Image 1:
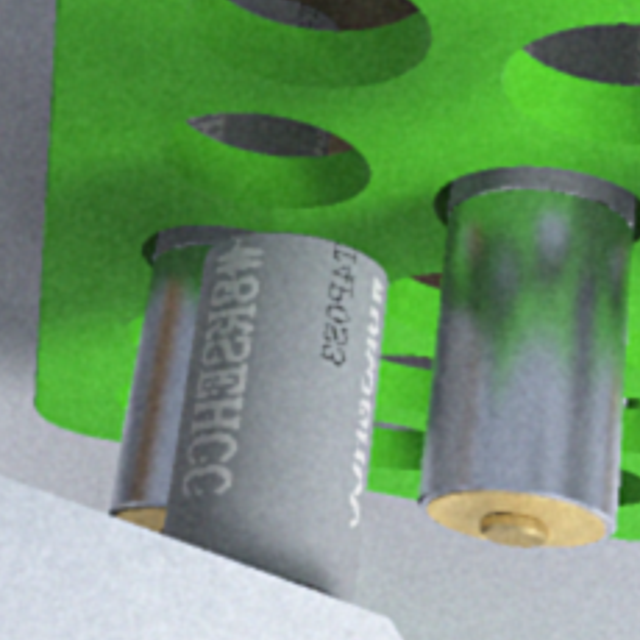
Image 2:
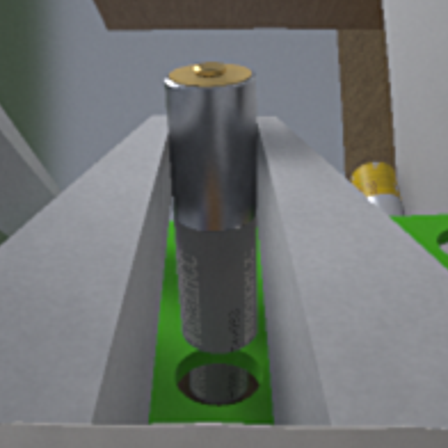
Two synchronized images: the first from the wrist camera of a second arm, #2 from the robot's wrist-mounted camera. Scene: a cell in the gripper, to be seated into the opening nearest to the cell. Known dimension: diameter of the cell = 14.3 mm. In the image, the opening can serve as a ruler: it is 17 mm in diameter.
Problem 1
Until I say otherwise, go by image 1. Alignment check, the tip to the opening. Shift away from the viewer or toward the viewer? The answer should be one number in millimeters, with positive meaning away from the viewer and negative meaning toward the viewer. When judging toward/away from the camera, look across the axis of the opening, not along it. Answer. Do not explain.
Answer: -0.6
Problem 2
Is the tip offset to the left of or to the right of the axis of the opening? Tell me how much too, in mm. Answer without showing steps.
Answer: right, 3.7 mm
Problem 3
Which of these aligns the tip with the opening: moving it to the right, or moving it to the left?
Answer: left
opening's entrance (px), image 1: (265, 162)
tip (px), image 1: (296, 268)
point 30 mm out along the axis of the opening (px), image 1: (207, 527)
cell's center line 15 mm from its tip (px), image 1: (272, 451)
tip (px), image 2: (219, 330)
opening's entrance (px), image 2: (218, 374)
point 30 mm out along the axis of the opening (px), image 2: (217, 245)
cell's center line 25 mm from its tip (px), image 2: (215, 216)
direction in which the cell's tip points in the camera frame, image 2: [0.03, 0.94, 0.34]
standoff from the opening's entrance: 8.4 mm
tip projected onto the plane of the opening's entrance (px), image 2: (219, 362)
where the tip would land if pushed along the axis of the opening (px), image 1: (310, 173)
